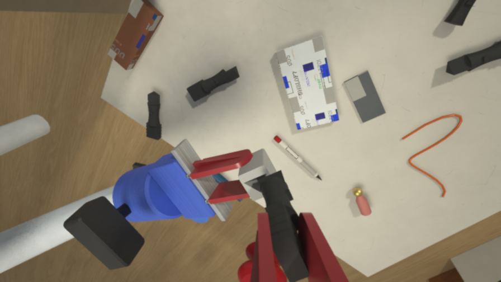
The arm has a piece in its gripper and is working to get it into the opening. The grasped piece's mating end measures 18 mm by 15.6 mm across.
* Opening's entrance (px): (258, 183)
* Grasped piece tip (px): (272, 180)
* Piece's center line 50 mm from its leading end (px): (280, 216)
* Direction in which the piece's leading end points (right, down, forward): [0.00, -0.24, 0.97]
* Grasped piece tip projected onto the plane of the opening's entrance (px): (272, 176)
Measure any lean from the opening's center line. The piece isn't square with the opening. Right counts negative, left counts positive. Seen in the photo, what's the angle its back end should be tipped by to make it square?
2°
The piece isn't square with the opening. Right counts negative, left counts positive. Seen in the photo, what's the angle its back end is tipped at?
-2°
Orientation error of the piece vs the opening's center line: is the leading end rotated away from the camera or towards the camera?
Away
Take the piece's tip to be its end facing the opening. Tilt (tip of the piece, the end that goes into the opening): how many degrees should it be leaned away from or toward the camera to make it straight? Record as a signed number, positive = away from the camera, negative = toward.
-10°
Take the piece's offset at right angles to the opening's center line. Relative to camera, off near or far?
Near
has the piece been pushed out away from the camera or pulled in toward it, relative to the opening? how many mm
pulled in toward the camera, 6.0 mm
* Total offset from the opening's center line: 12.7 mm
